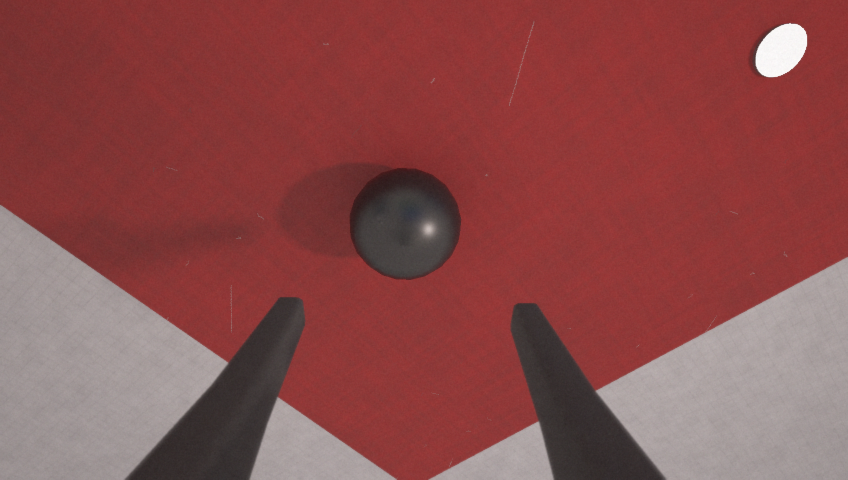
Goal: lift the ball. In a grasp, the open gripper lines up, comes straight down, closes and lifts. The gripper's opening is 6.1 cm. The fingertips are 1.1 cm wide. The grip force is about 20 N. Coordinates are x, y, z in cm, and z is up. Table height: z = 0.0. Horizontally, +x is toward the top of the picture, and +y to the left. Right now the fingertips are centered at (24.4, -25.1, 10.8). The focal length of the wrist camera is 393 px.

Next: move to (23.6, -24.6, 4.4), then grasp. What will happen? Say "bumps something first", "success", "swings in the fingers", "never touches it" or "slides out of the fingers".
slides out of the fingers
